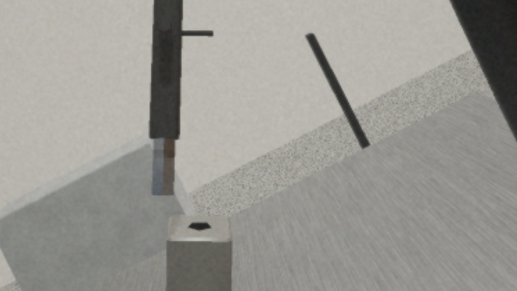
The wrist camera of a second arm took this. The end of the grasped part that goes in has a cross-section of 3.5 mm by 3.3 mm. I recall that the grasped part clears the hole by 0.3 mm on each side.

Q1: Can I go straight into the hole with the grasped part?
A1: Not yet. Swing the grasped part's rear end 16.0° toward the viewer, pivoting on its tip. Move the grasped part 0.0060 m to the right and 0.0068 m away from the viewer. Then guide it straight in.

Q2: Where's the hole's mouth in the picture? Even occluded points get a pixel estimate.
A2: (199, 226)

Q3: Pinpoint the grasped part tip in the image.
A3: (163, 194)

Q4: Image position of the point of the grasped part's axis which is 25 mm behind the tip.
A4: (167, 36)

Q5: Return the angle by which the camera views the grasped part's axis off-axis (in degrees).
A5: 87.6°

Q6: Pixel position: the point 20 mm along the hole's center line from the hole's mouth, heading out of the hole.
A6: (201, 106)

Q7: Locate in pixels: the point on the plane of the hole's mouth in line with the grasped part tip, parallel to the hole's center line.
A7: (162, 242)
